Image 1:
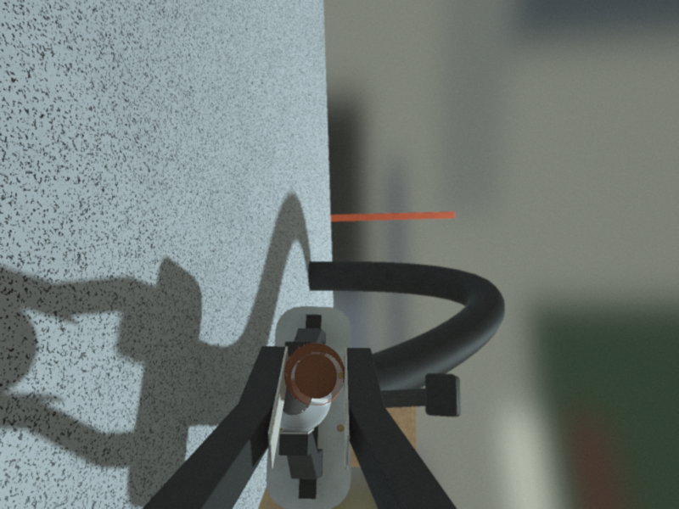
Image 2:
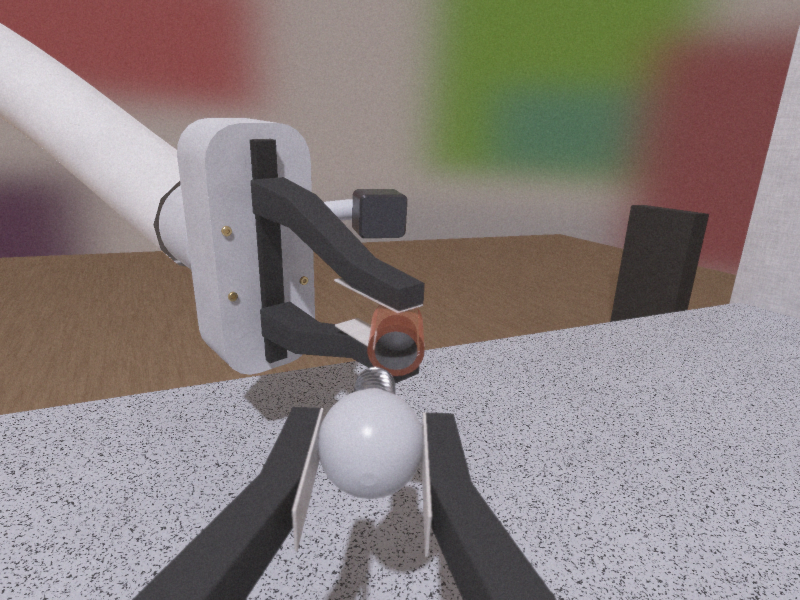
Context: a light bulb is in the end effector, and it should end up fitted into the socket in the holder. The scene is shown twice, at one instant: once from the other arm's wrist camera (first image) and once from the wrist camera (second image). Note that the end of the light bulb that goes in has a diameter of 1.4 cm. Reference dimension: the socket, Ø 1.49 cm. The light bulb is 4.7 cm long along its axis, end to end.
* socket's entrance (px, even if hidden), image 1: [317, 378]
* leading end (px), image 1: [292, 396]
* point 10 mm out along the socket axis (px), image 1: [317, 379]
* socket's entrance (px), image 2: [396, 351]
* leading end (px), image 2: [375, 383]
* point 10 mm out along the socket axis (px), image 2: [395, 365]
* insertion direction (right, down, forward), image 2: [0.01, -0.39, 0.92]
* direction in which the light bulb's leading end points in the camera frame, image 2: [-0.01, -0.39, 0.92]
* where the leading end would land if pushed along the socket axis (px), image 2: [376, 374]
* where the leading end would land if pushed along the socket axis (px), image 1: [290, 396]

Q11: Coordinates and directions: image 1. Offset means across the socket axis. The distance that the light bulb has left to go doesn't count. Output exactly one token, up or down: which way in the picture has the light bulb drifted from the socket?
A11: down
